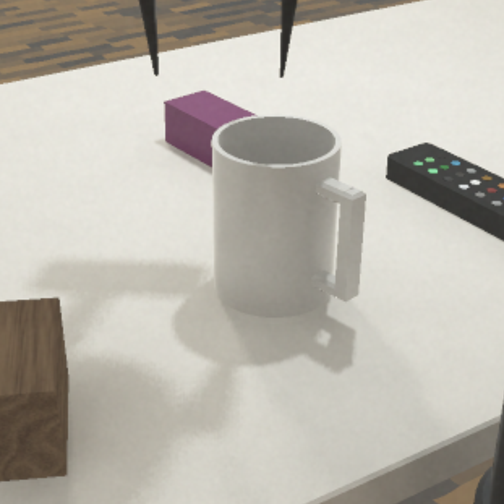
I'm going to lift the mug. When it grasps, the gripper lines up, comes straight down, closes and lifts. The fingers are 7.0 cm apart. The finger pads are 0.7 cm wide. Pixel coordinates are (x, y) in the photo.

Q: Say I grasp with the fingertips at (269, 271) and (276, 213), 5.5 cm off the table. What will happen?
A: It's held firmly, and lifts cleanly.
